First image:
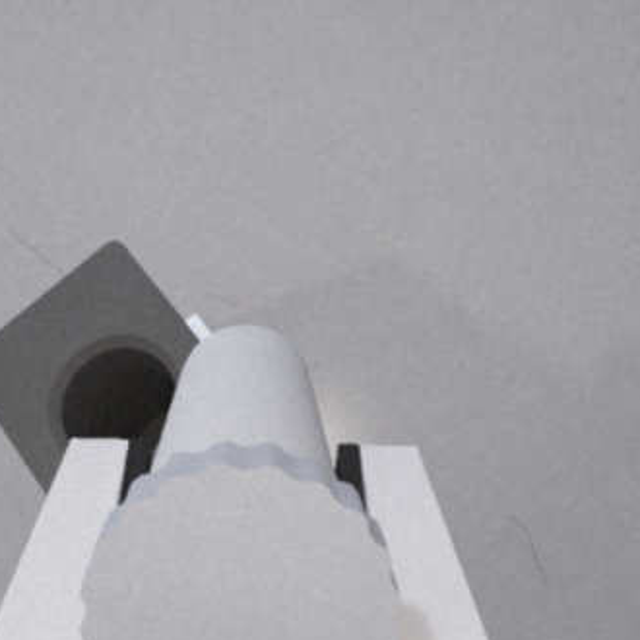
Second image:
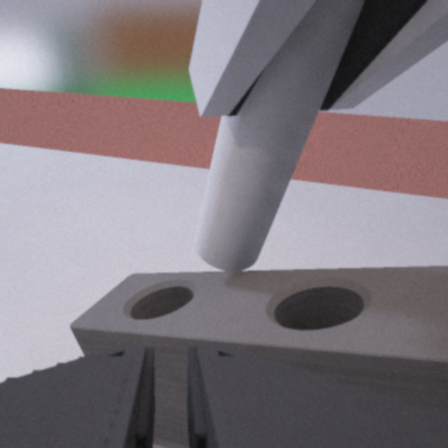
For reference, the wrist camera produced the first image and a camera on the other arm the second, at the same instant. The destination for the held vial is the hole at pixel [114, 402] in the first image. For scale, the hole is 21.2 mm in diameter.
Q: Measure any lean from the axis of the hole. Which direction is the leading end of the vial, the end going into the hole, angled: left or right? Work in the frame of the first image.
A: left

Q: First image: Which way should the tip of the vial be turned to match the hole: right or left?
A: Right

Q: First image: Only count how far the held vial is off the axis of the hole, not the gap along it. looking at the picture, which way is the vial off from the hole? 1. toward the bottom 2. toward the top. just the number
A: 1

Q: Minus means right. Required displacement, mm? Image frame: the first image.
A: 24.8 mm

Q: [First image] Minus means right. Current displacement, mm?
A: -24.8 mm

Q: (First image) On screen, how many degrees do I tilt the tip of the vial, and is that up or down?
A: 32°, down
